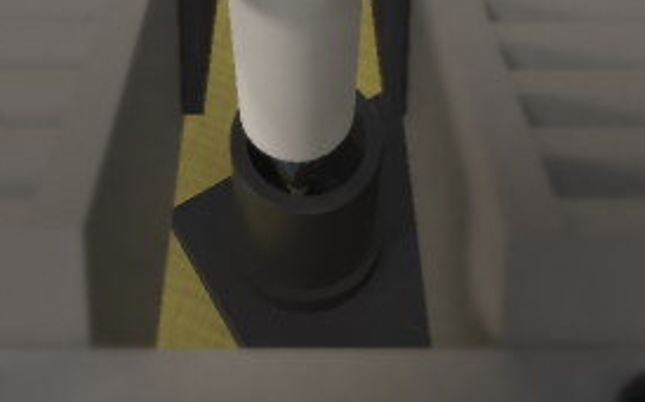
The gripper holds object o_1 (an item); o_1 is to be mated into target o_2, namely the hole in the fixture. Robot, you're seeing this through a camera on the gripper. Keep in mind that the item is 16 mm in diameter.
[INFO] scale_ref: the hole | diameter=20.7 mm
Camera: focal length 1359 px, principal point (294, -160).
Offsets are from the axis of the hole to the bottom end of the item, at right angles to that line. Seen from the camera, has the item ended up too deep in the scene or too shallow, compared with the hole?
Too shallow
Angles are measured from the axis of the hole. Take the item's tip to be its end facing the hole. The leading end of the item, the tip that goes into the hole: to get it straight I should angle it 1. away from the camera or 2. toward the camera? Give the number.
2
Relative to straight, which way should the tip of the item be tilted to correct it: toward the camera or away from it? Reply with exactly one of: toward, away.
toward
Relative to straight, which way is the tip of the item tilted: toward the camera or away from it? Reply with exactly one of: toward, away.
away
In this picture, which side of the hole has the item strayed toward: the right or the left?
It has strayed toward the left.
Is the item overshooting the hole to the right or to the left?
left
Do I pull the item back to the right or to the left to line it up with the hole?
right
